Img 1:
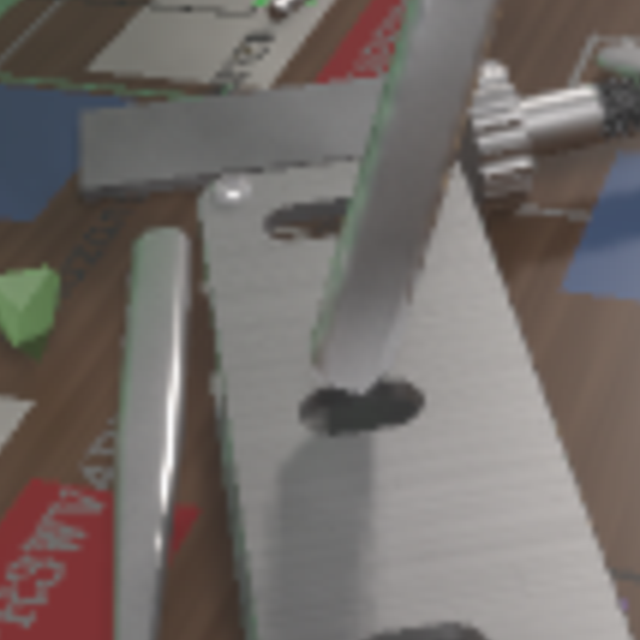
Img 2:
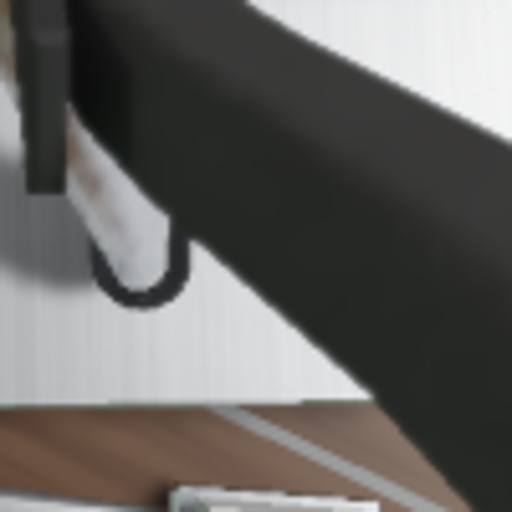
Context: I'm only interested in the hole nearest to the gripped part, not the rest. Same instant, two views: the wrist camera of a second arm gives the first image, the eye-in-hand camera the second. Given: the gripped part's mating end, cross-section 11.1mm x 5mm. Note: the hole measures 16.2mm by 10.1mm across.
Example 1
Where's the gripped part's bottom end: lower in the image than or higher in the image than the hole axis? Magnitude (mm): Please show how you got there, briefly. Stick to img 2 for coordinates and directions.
Leading end at (150, 250), hole at (140, 227)
Gap along the axis ≈ 4.1 mm
Pushed straight in, it lands at (145, 251)
Its miss has a component of 23.1 px down in the image
Scale that way ≈ 10.18 px/mm
Offset = 23.1 / 10.18 = 2.3 mm
Answer: Lower, 2.3 mm
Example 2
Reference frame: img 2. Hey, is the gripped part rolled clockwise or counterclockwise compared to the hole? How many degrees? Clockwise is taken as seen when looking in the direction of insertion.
Clockwise, 4°
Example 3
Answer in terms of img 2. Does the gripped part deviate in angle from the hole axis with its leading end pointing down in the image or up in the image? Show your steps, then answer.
Leading end at (150, 250)
20 mm back along its center line: (102, 160)
If it were straight, that would be at (179, 249)
The difference has a component of 90.2 px up in the image
At about 11.75 px/mm, that's 90.2 / 11.75 = 7.7 mm
Its rear end leans asin(7.7 / 20) = 23° that way, so its leading end points down in the image
Answer: Down
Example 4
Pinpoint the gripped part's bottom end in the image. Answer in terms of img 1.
(341, 385)
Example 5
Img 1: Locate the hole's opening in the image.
(361, 406)
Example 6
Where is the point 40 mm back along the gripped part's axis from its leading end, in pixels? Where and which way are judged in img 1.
(432, 81)
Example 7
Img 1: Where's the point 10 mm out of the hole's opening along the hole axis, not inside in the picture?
(355, 343)
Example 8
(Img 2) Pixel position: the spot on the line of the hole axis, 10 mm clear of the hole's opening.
(152, 225)
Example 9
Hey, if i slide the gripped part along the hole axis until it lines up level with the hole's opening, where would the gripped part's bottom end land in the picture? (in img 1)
(344, 411)
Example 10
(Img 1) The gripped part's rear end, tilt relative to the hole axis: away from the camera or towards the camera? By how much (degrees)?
Away, 21°
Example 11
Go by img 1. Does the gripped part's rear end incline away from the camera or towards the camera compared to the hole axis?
Away
